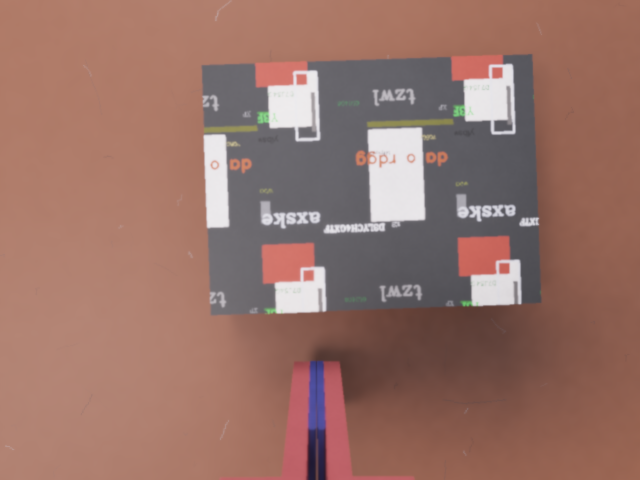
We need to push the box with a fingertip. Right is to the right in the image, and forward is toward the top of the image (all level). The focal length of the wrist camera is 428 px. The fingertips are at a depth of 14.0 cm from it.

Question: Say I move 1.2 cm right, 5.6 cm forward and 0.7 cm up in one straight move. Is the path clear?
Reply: No.
